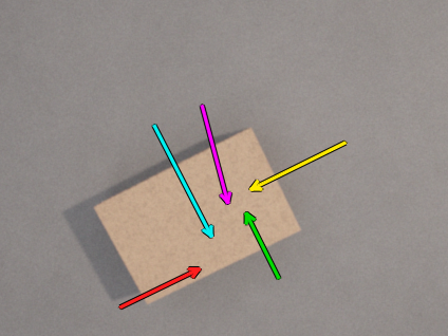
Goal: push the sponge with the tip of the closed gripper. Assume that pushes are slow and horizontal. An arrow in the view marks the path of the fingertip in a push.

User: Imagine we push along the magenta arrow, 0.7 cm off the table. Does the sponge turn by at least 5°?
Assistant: Yes
